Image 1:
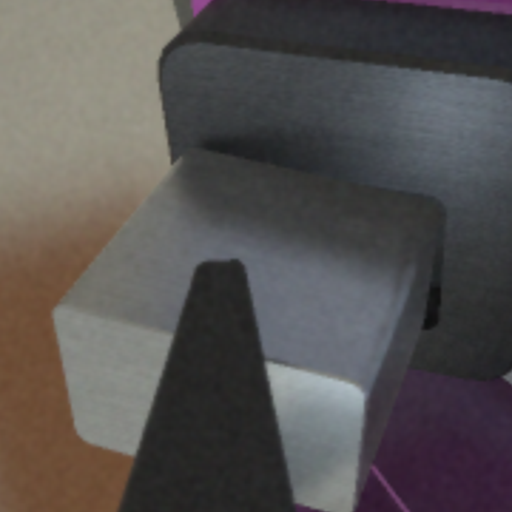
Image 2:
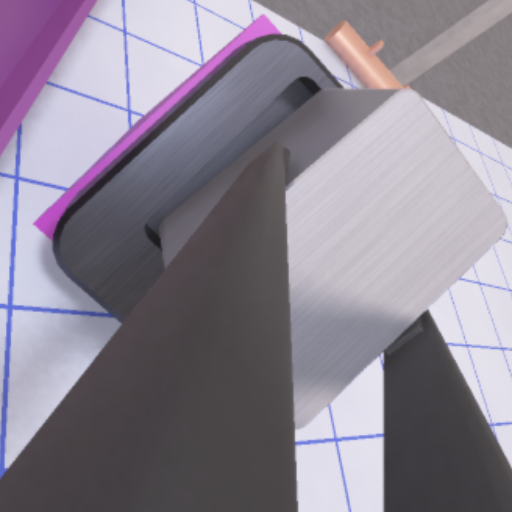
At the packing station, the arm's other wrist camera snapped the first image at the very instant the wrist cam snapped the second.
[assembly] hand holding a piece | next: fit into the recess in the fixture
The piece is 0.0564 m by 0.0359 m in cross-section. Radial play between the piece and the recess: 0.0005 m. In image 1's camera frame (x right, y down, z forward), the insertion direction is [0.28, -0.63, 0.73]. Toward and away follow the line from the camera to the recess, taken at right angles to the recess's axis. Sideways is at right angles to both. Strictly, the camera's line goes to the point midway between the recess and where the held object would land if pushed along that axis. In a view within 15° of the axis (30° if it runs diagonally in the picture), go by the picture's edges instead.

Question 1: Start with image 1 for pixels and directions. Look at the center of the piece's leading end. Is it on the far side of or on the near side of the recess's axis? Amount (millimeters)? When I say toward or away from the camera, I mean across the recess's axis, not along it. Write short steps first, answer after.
Image 1: leading end at x=306, y=241, recess at x=316, y=247
Image 2: leading end at x=288, y=205, recess at x=273, y=197
Let g be the gap along the axis, d the offset away from image 1's camera, and s the offset to the right in image 1
s ≈ -2.5 mm
In image 1 it looks -0.3 mm out along the axis: 0.65 g + 0.76 d + 0.01 s = -0.3
In image 2 it looks 4.4 mm out along the axis: 0.25 g - 0.84 d - 0.48 s = 4.4
Solving: g = 3.0 mm, d = -2.9 mm
=> near side, 2.9 mm
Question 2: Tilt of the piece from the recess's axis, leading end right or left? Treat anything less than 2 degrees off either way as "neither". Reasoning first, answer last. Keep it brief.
Leading end at x=306, y=241
20 mm back along its center line: x=275, y=297
If it were straight, that would be at x=275, y=297
The difference has a component of 0.4 px left
At about 4.96 px/mm, that's 0.4 / 4.96 = 0.1 mm
Its back end leans asin(0.1 / 20) = 0° that way
=> neither
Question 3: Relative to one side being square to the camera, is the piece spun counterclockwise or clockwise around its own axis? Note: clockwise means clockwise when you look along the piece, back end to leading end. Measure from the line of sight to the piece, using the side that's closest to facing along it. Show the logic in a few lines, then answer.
Across its leading end, its midline runs from x=189, y=213 to x=430, y=270
Square to the camera, that would run from x=194, y=177 to x=416, y=303
So it's rolled about 21° counterclockwise
=> counterclockwise
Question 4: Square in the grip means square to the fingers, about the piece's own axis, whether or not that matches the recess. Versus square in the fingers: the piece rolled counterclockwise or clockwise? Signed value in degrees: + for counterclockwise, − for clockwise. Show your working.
Across its leading end, its midline runs from x=189, y=213 to x=430, y=270
Square in the fingers, that would run from x=189, y=221 to x=430, y=262
So it's rolled about 4° clockwise
=> -4
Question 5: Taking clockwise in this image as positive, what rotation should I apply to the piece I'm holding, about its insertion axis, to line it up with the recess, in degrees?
-4°
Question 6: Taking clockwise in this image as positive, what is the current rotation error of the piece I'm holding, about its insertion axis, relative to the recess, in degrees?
+4°
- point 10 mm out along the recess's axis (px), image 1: x=301, y=274
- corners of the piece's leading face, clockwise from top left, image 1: x=184, y=145, x=440, y=203, x=420, y=330, x=192, y=273
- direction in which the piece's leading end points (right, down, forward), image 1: [0.29, -0.63, 0.73]
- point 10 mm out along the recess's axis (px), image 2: x=280, y=203
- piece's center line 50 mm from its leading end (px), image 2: x=346, y=252
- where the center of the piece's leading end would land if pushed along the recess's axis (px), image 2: x=285, y=203
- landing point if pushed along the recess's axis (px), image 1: x=311, y=233
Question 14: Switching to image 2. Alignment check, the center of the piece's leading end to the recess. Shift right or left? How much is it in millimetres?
left, 3.3 mm
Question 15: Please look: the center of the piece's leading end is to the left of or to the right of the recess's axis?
right
